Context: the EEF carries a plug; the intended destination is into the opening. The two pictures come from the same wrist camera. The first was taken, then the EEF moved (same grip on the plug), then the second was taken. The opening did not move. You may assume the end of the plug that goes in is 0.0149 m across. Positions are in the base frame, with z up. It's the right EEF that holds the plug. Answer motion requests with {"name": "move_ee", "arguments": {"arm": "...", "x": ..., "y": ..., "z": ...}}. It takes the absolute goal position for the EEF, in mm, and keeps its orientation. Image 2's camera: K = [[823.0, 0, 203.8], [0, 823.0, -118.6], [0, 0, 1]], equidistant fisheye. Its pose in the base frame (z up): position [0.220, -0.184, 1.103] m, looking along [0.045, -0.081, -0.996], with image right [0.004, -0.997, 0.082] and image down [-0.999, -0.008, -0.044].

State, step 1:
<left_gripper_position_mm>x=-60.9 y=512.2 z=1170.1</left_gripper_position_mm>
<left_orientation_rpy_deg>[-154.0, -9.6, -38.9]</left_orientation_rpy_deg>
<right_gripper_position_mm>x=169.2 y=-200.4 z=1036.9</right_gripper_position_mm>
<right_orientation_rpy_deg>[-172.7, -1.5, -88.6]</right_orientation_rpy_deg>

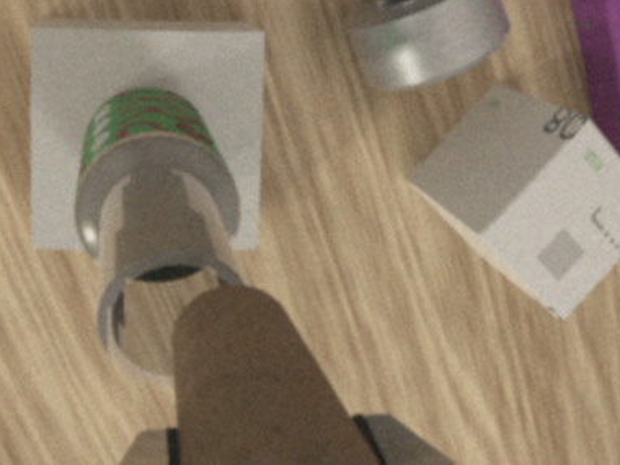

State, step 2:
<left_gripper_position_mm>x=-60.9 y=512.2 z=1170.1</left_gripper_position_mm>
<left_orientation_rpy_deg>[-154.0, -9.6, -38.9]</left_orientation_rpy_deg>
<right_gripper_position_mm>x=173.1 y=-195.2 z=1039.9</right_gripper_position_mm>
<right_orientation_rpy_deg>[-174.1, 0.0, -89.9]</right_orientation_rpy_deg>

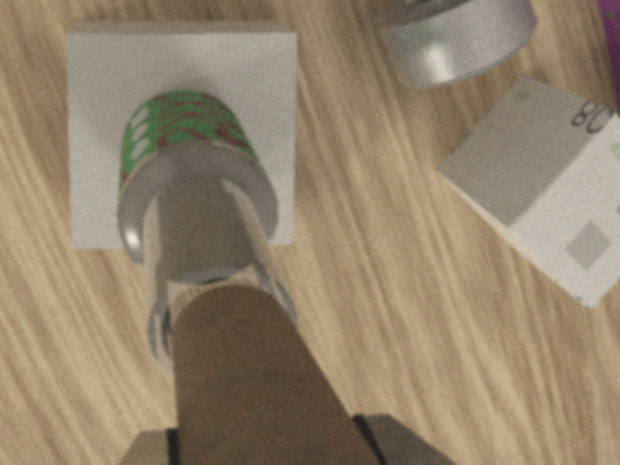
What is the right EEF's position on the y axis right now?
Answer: -195.2
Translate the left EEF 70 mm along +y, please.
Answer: {"name": "move_ee", "arguments": {"arm": "left", "x": -60.9, "y": 582.2, "z": 1170.1}}
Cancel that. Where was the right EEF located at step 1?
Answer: x=169.2 y=-200.4 z=1036.9
